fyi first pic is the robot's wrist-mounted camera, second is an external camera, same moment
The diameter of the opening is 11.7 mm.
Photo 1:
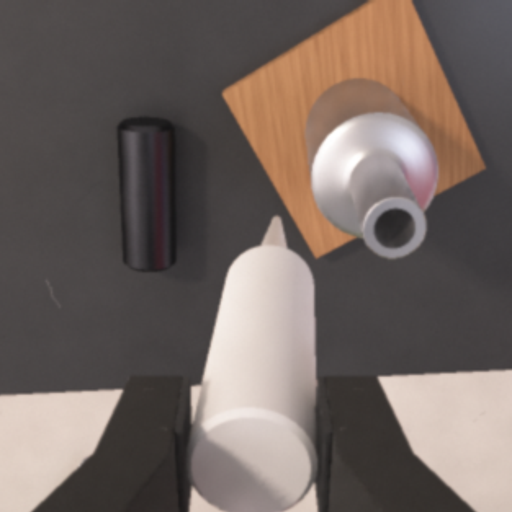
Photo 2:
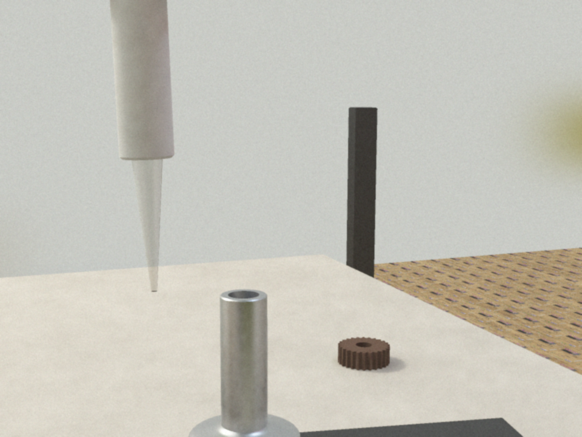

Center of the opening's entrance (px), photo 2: (243, 294)
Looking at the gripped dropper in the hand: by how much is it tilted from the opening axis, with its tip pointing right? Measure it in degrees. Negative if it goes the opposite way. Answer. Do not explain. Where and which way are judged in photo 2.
1.7
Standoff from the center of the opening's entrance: 1 mm
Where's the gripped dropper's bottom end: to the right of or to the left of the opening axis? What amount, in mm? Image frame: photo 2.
Left, 33 mm
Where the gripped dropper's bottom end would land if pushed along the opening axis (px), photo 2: (154, 294)
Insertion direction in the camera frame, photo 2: [0.00, 0.99, 0.15]
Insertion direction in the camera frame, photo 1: [0.03, -0.49, 0.87]
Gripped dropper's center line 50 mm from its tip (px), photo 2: (146, 155)
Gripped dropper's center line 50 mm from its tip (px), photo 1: (269, 287)
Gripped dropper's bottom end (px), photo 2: (154, 291)
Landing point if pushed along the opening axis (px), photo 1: (276, 218)
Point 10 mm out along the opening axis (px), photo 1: (399, 240)
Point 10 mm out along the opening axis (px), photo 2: (243, 268)
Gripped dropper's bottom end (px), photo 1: (276, 220)
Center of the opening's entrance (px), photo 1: (394, 228)
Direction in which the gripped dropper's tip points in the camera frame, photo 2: [0.03, 0.99, 0.15]
